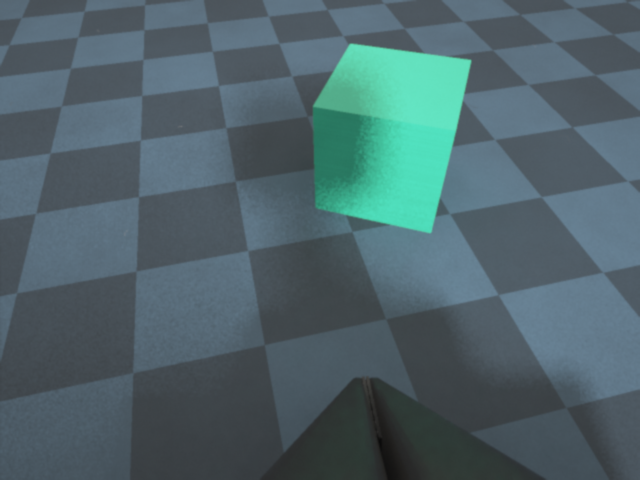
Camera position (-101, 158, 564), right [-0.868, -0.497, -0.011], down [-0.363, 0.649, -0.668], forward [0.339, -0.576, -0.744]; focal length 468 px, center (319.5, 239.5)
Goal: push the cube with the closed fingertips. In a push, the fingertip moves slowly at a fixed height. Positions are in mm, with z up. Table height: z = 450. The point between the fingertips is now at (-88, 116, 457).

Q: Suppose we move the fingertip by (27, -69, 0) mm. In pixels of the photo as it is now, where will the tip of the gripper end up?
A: (382, 193)

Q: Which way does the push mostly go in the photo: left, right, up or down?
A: up

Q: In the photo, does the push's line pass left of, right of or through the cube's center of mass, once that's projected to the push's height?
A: Through it

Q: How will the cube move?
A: It slides along with almost no turn.
